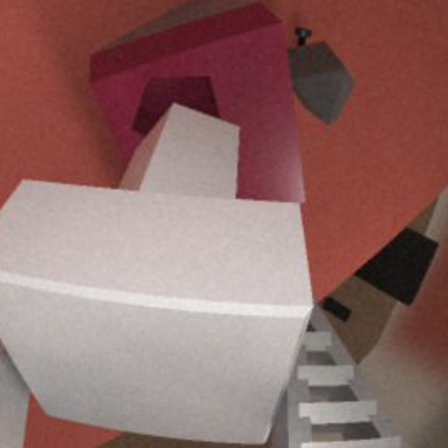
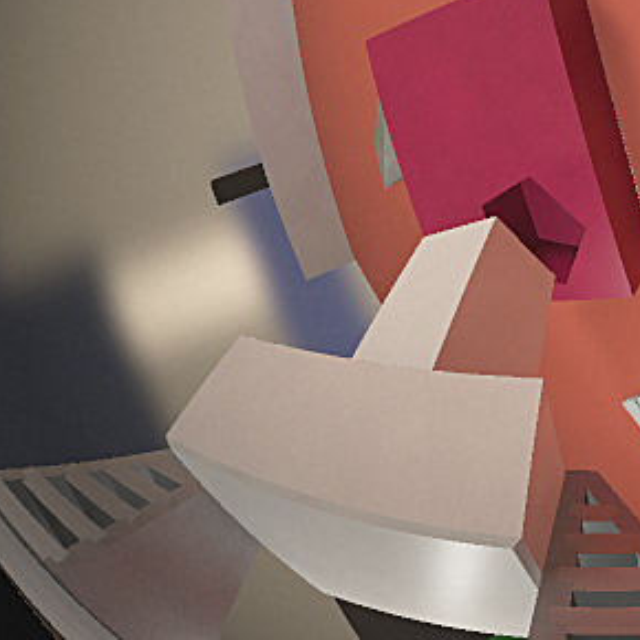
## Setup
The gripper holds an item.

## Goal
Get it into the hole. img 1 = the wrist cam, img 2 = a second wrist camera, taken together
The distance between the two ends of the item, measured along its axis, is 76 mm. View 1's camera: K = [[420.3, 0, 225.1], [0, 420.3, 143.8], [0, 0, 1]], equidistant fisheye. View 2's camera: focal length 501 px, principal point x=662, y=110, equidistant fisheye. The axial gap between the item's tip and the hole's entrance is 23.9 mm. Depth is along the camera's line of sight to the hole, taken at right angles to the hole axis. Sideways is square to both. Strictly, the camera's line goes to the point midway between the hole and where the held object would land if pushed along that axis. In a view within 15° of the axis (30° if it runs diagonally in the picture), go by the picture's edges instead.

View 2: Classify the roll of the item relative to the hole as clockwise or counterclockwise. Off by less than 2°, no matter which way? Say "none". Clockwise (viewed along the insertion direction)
Clockwise
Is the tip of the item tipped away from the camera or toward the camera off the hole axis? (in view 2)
Away
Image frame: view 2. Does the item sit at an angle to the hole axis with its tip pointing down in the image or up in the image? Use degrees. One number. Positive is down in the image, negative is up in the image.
-17
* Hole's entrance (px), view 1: x=177, y=113
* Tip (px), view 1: x=191, y=153
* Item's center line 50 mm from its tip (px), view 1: x=162, y=276
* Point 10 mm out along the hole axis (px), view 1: x=183, y=128
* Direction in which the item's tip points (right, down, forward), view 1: [0.05, -0.49, 0.87]
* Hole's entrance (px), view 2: x=531, y=234
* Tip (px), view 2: x=485, y=274
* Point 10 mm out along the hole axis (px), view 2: x=513, y=249
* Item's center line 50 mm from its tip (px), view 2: x=424, y=445
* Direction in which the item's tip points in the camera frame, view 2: [-0.07, -0.31, 0.95]
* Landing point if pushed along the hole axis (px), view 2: x=531, y=234
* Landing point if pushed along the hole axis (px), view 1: x=177, y=112
